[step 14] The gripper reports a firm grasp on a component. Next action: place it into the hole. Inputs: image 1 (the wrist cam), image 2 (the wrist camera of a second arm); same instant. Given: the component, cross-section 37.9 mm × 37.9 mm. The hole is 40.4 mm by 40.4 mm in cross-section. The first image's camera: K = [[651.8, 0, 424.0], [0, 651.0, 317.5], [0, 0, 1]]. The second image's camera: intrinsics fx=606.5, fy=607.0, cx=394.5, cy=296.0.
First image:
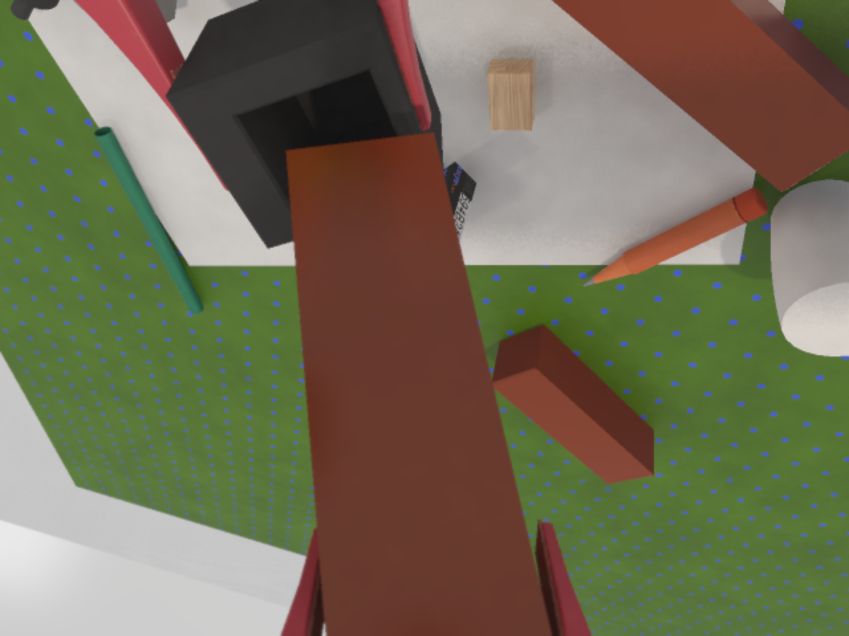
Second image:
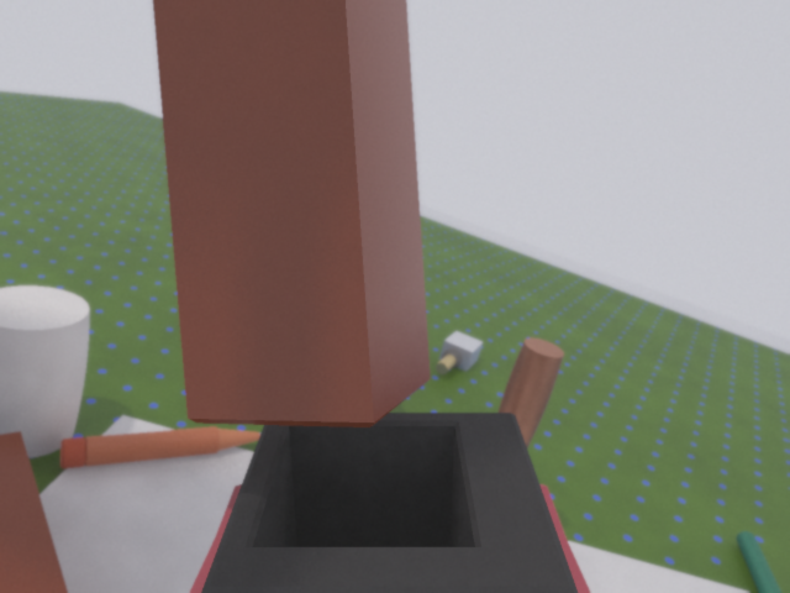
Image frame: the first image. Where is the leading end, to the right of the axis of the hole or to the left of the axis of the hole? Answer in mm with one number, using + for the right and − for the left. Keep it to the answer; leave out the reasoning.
10.8

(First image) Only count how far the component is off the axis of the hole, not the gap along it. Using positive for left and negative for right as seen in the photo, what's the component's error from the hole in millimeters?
-10.8 mm

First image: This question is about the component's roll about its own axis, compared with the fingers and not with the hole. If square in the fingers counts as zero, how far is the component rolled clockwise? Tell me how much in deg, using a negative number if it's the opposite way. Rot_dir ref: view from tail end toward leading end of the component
1

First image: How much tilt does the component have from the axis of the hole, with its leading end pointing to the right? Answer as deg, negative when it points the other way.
-12

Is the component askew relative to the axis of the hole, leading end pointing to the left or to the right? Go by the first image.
left

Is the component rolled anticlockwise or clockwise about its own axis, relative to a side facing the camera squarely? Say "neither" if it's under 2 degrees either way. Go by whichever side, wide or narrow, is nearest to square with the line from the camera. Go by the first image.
neither

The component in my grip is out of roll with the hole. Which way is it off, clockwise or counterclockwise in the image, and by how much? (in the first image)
Clockwise, by 18°.

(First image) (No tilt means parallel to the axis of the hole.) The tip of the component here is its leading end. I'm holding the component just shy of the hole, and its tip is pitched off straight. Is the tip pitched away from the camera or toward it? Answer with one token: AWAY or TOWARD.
TOWARD

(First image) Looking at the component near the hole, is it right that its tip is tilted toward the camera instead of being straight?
Yes
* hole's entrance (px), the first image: (332, 155)
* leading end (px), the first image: (365, 187)
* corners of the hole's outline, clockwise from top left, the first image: (236, 117), (369, 71), (419, 190), (301, 225)
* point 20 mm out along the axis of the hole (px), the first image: (325, 195)
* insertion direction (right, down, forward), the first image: [-0.01, -0.72, 0.70]
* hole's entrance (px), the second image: (368, 474)
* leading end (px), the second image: (320, 402)
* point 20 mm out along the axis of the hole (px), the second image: (366, 390)
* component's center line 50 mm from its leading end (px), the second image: (303, 162)
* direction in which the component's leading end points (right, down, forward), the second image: [0.06, 1.00, 0.05]
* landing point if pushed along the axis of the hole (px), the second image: (323, 462)
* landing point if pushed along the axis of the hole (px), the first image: (368, 158)
